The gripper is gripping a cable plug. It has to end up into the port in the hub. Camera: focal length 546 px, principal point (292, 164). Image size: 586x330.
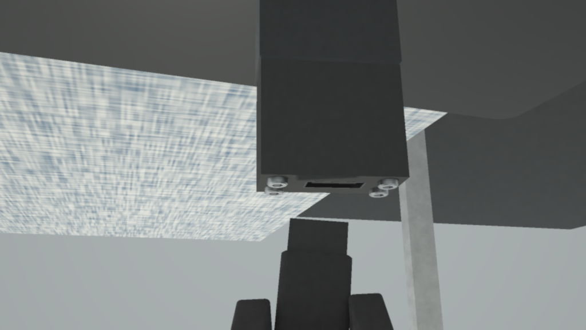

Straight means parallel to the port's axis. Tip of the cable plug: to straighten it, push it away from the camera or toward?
Toward
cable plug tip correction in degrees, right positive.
-6
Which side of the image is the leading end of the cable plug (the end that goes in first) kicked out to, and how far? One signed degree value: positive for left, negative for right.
-6°
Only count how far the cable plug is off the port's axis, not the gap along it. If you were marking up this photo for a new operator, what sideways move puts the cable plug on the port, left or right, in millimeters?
Right, 5.3 mm
